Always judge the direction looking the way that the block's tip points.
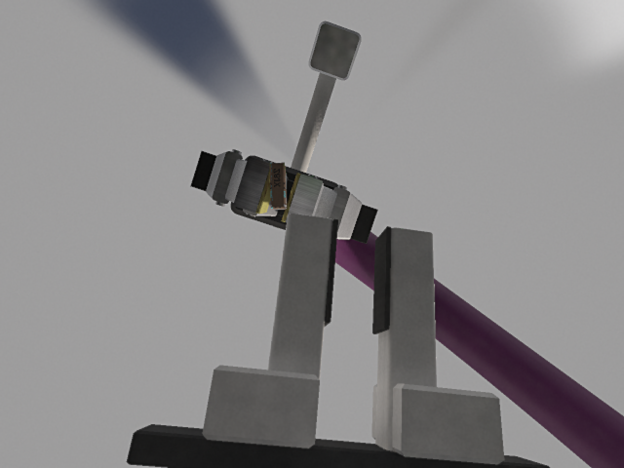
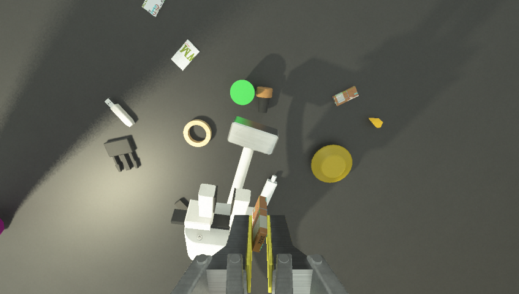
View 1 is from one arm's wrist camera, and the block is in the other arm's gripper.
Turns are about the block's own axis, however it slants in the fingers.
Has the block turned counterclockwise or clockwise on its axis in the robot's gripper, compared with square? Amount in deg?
19° clockwise

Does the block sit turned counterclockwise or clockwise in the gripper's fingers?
Clockwise
